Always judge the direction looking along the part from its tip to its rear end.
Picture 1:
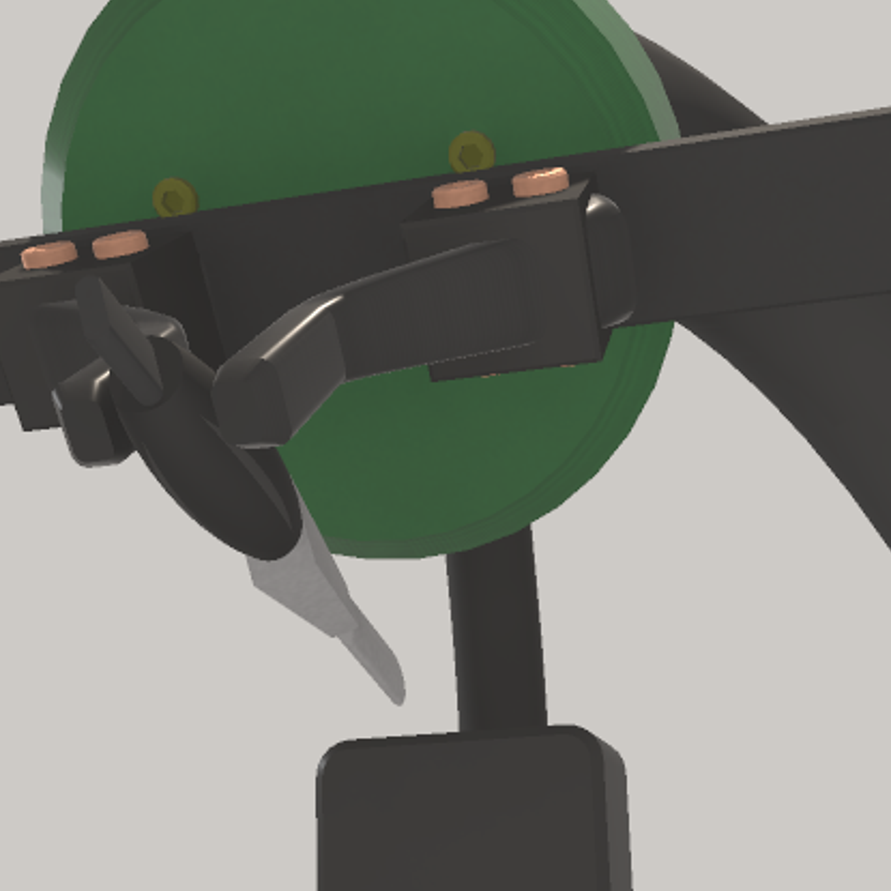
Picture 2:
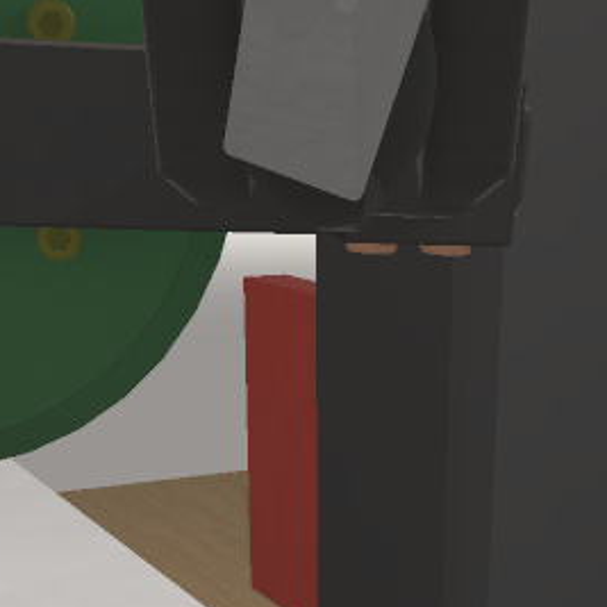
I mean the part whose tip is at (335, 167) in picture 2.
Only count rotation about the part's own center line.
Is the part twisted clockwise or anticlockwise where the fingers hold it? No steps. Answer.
Anticlockwise
